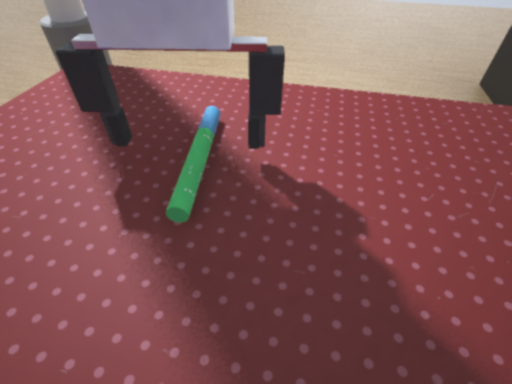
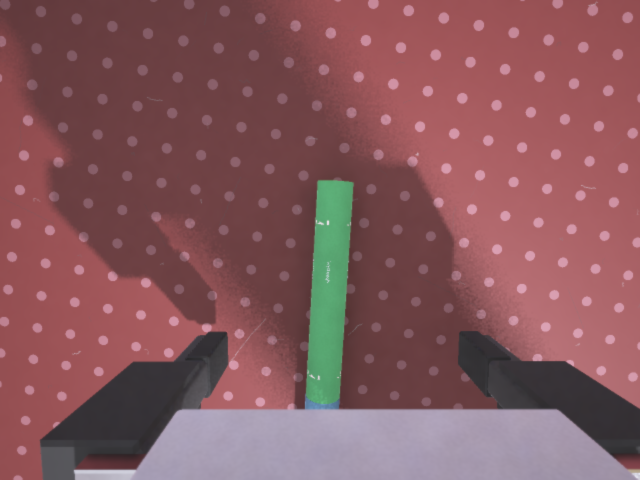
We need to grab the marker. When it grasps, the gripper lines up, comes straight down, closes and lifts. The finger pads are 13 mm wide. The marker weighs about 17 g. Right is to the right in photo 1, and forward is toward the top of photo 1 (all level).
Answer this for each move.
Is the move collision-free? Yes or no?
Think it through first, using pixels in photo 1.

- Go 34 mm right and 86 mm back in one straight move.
Path of the gripper's tip: (189, 142) to (220, 220)
Height above the table: 18 mm to 18 mm
Nothing is in the way.
Answer: Yes
